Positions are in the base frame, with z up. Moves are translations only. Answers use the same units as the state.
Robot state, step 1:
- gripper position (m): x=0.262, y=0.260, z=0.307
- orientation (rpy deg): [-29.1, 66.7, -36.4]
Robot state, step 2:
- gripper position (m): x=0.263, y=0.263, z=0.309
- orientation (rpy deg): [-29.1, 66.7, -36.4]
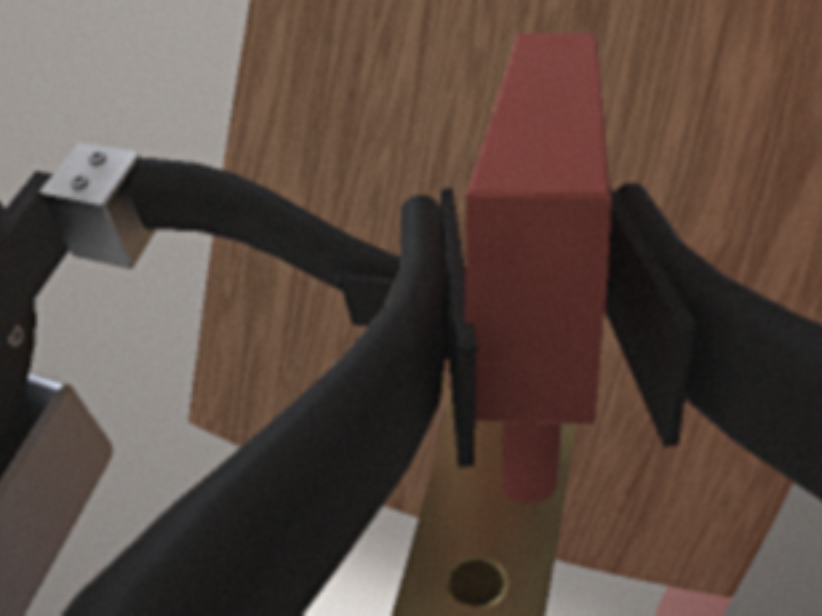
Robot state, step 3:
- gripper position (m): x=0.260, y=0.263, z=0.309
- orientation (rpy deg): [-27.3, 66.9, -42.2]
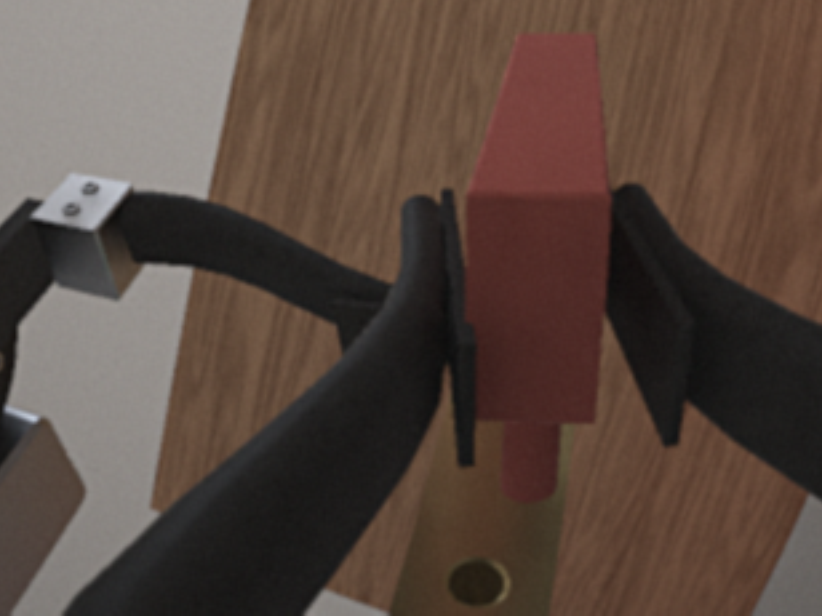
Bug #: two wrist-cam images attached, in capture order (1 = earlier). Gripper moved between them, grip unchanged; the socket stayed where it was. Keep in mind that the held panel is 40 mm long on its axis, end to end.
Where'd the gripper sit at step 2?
x=0.263, y=0.263, z=0.309
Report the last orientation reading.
[-27.3, 66.9, -42.2]
